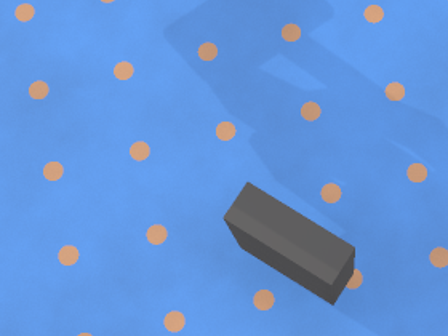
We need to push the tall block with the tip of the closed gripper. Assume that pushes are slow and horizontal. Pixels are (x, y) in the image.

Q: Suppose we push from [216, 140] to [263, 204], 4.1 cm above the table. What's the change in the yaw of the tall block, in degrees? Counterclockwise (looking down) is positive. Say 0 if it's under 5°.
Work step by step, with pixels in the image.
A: In the image, it goes mostly down.
The center of mass is at [293, 247]. Projected to the push's height, it's at [292, 243].
The push's line passes through the center of mass.
Pushing down, through the center of mass, slides it with almost no turn.
Answer: 0
